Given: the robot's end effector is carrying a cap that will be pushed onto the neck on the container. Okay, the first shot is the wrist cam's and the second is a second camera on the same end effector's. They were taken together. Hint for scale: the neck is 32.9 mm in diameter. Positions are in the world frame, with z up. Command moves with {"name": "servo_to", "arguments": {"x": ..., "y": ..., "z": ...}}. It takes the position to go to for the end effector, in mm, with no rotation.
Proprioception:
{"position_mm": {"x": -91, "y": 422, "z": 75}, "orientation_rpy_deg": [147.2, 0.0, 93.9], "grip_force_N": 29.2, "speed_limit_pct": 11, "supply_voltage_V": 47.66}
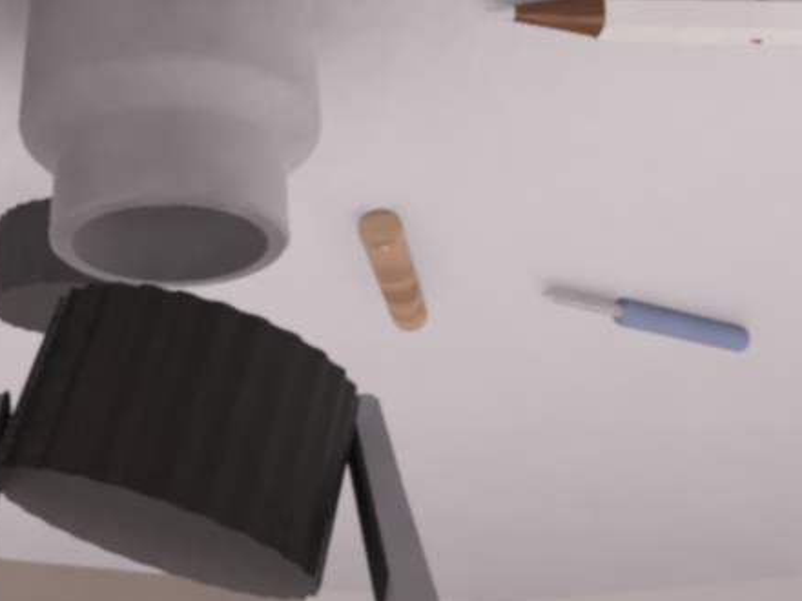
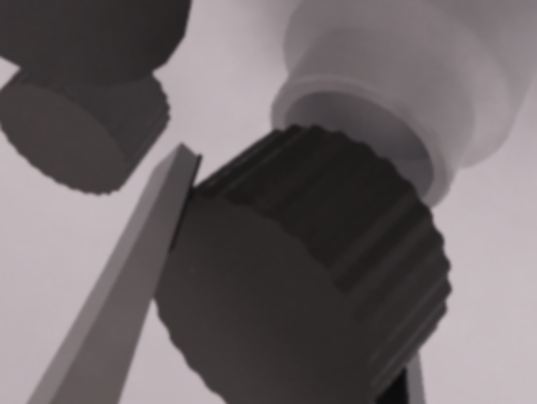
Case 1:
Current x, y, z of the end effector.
{"x": -91, "y": 422, "z": 75}
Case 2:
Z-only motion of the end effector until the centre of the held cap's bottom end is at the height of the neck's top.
{"name": "servo_to", "arguments": {"x": -91, "y": 422, "z": 59}}
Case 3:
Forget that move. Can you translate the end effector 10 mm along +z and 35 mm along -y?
{"name": "servo_to", "arguments": {"x": -91, "y": 387, "z": 85}}
